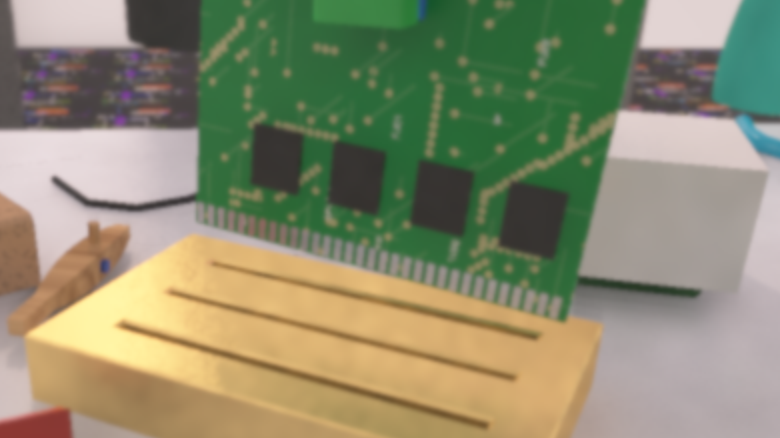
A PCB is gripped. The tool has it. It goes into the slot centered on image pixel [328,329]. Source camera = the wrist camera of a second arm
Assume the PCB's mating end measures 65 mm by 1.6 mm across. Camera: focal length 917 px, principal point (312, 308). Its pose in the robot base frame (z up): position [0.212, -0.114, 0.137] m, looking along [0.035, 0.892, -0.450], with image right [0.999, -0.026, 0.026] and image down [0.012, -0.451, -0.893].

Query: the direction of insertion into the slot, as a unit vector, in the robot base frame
[0.00, 0.00, -1.00]
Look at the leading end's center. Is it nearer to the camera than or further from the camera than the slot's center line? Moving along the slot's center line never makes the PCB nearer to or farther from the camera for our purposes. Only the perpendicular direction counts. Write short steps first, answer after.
Leading end at (368, 268), slot at (328, 329)
Gap along the axis ≈ 13.3 mm
Pushed straight in, it lands at (364, 339)
Its miss has a component of 7.6 px nearer to the camera
Scale that way ≈ 2.76 px/mm
Offset = 7.6 / 2.76 = 2.8 mm
Final answer: nearer
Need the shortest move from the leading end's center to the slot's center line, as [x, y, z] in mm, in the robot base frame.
[-6.0, 3.3, 0.0]
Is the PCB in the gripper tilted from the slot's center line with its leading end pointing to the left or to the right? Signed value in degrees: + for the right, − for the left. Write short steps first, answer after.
Leading end at (368, 268)
30 mm back along its center line: (391, 86)
If it were straight, that would be at (379, 84)
The difference has a component of 12.0 px to the right
At about 6.72 px/mm, that's 12.0 / 6.72 = 1.8 mm
Its tail end leans asin(1.8 / 30) = 3° that way, so its leading end points to the left
Final answer: -3
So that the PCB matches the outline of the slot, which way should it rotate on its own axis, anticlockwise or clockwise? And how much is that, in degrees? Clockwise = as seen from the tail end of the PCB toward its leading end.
clockwise, 1°
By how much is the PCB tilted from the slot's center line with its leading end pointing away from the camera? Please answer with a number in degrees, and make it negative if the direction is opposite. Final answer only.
+1
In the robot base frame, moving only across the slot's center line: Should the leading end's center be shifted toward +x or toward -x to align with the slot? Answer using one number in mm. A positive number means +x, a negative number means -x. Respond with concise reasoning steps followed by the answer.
Move to the right ≈ -6.2 mm, along [1.00, -0.08, 0.00]
Move further from the camera ≈ 2.7 mm, along [0.08, 1.00, 0.00]
x: -6.2 × 1.0 + 2.7 × 0.08 = -6.0 mm
Final answer: -6.0
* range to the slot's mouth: 15.9 cm
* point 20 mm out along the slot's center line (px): (333, 221)
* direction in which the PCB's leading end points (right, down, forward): [-0.08, 0.88, 0.47]
